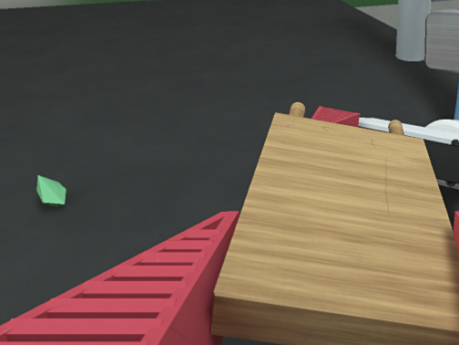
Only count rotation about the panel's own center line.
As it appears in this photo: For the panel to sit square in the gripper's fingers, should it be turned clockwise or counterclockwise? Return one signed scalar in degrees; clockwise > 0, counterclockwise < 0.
-11

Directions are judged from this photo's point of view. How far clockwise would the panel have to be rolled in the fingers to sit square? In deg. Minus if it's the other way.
-11

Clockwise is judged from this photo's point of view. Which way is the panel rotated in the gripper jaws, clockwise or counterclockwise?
clockwise

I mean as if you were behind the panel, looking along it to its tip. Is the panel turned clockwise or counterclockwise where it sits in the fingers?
clockwise
